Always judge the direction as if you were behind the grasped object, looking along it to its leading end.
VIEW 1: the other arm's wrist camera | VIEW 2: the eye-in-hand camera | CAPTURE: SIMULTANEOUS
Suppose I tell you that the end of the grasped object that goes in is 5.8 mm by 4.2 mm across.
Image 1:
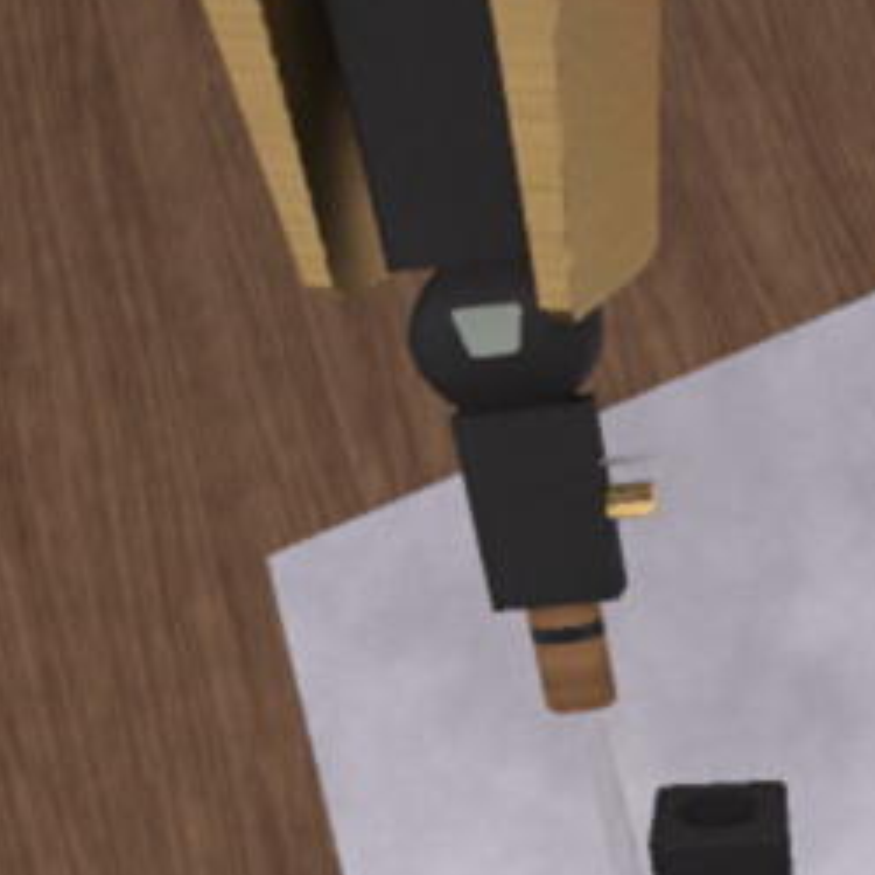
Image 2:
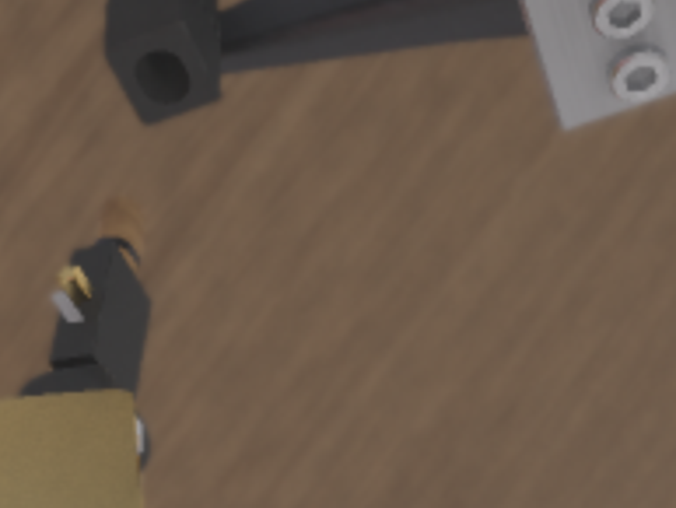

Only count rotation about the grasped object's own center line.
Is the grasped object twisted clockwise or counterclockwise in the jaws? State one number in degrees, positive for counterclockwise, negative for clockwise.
17
